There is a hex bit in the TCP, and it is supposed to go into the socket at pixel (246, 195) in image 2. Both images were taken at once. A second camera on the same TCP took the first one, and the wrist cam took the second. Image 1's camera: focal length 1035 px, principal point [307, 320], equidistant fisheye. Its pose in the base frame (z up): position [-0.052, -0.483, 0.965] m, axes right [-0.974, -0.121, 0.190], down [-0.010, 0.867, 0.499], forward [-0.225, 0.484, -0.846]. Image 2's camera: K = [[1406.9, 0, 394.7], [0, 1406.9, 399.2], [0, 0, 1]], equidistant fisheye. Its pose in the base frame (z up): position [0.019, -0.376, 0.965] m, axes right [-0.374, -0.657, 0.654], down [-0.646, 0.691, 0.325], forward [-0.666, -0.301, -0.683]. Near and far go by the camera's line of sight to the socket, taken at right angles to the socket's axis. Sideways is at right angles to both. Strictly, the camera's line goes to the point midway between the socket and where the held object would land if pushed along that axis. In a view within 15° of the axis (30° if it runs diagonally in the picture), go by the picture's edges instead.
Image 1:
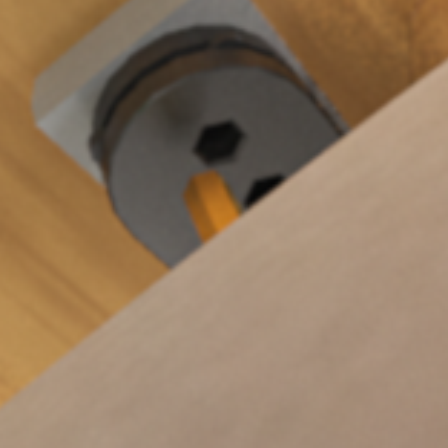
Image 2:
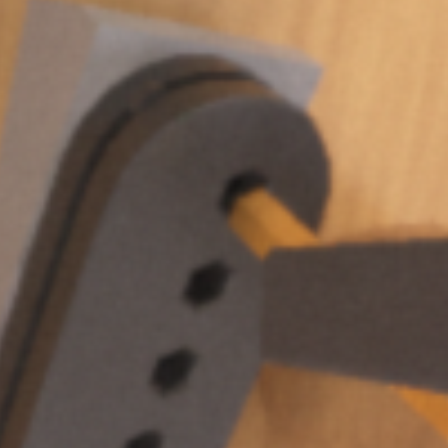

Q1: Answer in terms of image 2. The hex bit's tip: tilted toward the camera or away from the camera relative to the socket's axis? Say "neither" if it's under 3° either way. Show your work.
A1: Tip at [250, 212]
30 mm back along its center line: [397, 352]
If it were straight, that would be at [396, 352]
The difference has a component of 0.8 px away from the camera
At about 5.9 px/mm, that's 0.8 / 5.9 = 0.1 mm
Its tail end leans asin(0.1 / 30) = 0° that way
Answer: neither

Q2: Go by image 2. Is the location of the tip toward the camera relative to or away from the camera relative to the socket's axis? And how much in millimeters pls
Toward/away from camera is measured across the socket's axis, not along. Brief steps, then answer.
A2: Image 2: tip at [250, 212], socket at [246, 195]
Image 1: tip at [204, 188], socket at [220, 144]
Let g be the gap along the axis, d the offset away from image 2's camera, and s the offset downward in image 2
s ≈ 1.1 mm
In image 2 it looks 1.8 mm out along the axis: 0.69 g + 0.73 d = 1.8
In image 1 it looks -4.7 mm across the axis (right is positive): 0.96 d - 0.27 s = -4.7
Solving: g = 7.5 mm, d = -4.6 mm
Answer: Toward, 4.6 mm

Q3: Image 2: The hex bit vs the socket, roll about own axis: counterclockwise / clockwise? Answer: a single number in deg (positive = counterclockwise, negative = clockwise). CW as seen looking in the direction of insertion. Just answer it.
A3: 0

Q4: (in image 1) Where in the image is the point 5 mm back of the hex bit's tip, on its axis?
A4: [214, 209]

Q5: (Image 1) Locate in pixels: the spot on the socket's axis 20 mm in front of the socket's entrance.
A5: [263, 227]

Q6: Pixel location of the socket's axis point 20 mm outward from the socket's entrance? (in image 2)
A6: [333, 278]

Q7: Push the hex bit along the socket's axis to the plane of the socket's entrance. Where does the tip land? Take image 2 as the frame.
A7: [220, 183]

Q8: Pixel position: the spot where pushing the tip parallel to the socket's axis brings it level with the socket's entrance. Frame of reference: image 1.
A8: [190, 158]
